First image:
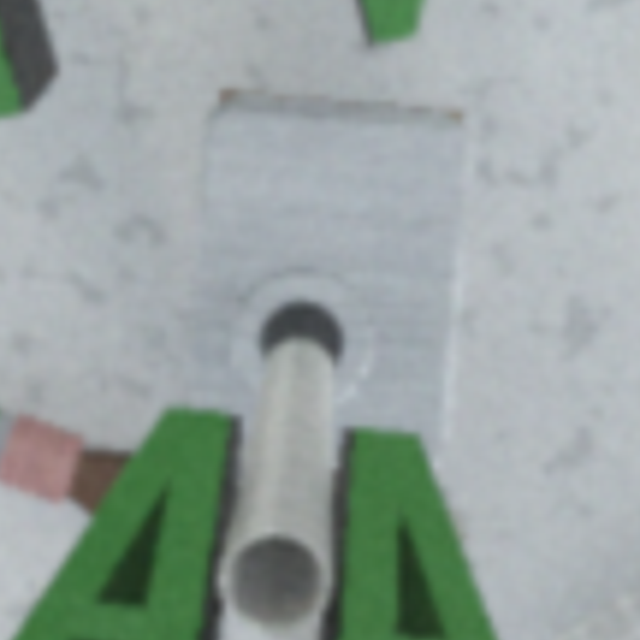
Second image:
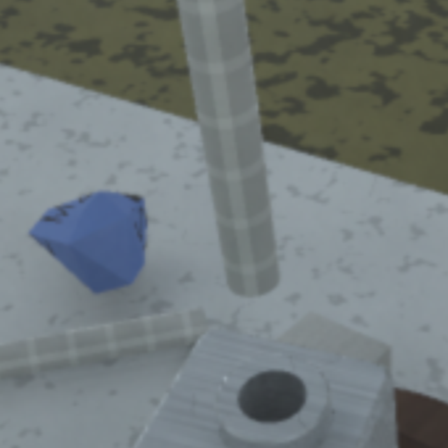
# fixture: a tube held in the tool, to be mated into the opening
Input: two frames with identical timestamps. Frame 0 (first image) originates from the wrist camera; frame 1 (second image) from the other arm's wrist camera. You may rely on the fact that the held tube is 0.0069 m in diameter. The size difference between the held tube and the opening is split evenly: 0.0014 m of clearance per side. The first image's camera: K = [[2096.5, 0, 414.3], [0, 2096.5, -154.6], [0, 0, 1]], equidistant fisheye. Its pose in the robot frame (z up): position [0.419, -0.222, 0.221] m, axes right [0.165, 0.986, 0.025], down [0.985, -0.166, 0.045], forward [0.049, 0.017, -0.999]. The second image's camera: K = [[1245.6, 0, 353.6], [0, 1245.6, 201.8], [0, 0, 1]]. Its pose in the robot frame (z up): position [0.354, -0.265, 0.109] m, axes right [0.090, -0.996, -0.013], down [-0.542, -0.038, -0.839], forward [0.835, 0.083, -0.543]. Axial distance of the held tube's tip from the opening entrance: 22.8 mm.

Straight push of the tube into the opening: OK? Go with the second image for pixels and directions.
Yes. It's lined up and straight, so push it straight in.
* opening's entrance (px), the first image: [301, 342]
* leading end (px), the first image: [298, 373]
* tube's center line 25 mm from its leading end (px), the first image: [293, 417]
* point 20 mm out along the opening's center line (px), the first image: [298, 370]
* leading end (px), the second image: [253, 278]
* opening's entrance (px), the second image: [272, 396]
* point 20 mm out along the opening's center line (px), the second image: [256, 293]
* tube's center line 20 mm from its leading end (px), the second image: [234, 154]
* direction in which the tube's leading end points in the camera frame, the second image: [0.06, 0.76, 0.65]
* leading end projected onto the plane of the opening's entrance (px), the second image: [272, 396]
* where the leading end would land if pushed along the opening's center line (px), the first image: [301, 341]
